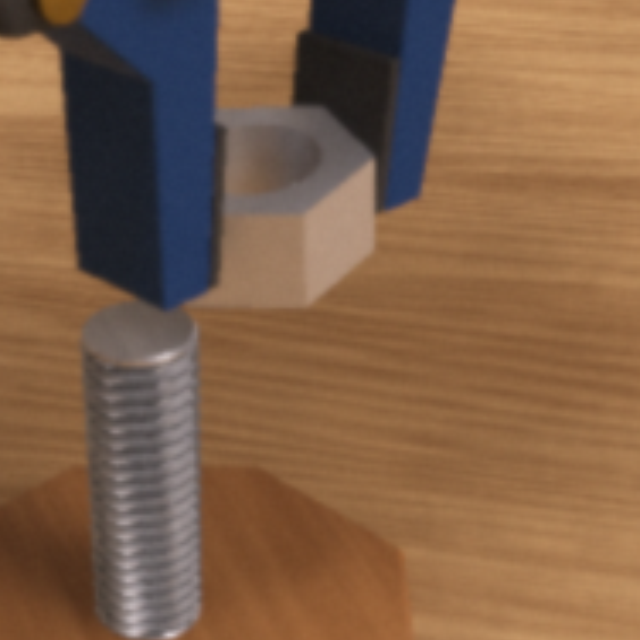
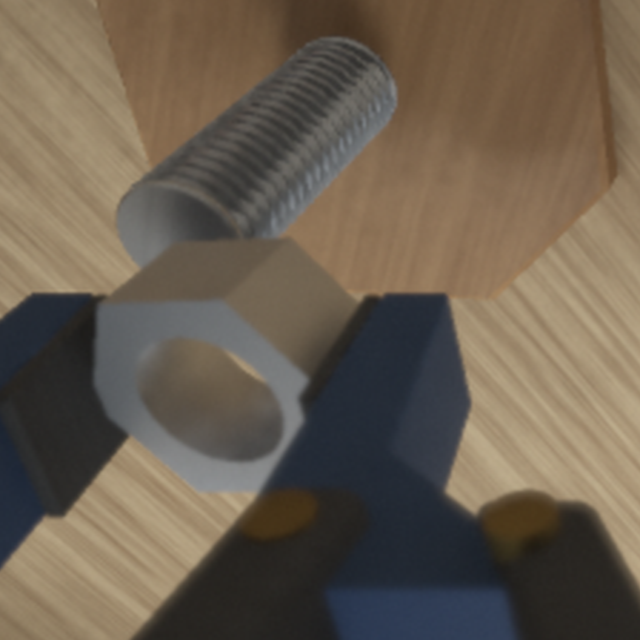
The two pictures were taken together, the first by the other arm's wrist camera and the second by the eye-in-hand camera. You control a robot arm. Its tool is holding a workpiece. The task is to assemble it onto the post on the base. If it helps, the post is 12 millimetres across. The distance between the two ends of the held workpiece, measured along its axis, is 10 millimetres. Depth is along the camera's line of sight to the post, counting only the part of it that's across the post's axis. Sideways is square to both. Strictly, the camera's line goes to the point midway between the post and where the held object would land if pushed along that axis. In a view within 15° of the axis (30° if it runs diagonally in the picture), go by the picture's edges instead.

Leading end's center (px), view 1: (256, 252)
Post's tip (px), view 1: (139, 328)
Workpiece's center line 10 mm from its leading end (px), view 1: (253, 160)
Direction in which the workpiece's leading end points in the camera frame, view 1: [0.12, 0.71, 0.69]
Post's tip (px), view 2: (178, 240)
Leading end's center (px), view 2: (277, 333)
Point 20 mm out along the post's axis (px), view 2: (40, 367)
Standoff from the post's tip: 6.0 mm
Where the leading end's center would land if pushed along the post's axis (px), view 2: (307, 297)
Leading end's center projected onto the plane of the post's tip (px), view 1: (255, 306)
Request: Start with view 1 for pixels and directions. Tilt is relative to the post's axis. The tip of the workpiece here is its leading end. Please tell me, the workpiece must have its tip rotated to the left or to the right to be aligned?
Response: To the left.
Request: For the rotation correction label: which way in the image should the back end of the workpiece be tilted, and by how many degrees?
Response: Right, 3°
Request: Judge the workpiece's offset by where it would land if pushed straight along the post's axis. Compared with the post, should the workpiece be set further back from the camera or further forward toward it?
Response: Further forward
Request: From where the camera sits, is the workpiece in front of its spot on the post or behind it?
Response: behind
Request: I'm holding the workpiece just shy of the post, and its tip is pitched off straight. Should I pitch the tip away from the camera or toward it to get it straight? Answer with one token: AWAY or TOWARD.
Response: TOWARD
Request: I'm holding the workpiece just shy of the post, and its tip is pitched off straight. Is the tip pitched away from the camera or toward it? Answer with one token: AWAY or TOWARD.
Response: AWAY
